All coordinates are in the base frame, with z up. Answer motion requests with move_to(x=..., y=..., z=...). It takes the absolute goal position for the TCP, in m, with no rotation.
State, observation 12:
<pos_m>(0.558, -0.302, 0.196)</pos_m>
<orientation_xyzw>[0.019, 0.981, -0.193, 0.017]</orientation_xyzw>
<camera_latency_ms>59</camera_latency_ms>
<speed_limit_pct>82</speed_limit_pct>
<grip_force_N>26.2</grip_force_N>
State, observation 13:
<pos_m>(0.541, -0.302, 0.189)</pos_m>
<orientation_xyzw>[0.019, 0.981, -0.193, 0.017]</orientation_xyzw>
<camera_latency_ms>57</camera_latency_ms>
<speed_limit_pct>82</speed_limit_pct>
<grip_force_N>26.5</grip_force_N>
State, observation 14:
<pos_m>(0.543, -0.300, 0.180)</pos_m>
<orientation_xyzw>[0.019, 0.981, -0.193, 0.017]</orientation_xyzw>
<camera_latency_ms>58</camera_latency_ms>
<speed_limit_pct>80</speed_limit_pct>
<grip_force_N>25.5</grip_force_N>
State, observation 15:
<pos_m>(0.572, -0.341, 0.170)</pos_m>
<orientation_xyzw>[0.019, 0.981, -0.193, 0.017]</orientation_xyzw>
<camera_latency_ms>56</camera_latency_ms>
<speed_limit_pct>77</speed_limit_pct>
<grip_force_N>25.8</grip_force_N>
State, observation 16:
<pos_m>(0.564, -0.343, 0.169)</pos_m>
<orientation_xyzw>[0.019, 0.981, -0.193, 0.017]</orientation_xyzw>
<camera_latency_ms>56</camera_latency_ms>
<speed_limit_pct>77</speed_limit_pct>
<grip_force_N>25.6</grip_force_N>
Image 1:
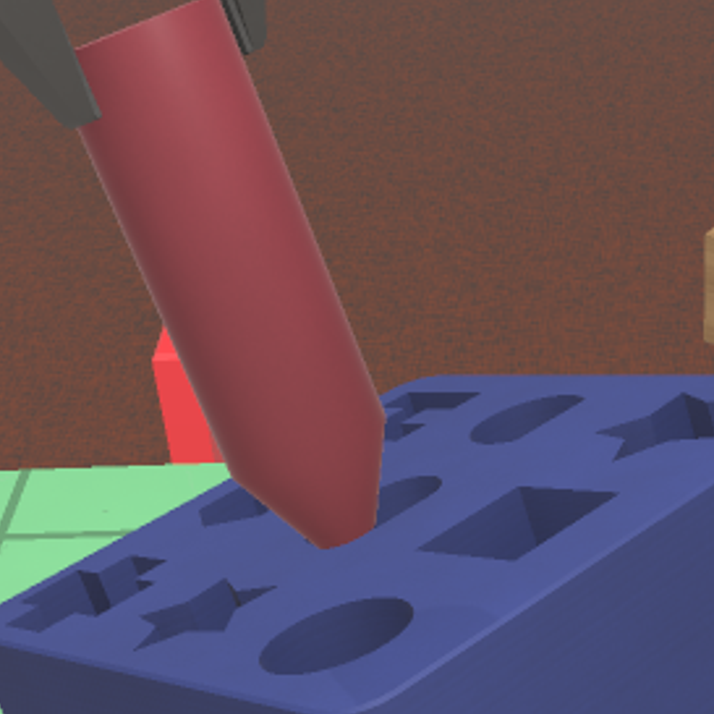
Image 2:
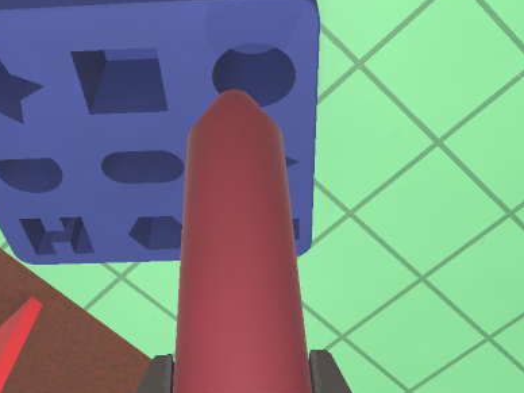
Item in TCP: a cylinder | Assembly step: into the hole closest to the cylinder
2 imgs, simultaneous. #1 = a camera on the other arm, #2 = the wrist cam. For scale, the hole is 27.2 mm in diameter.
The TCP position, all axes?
(0.564, -0.343, 0.169)

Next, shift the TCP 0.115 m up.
move_to(x=0.564, y=-0.343, z=0.284)
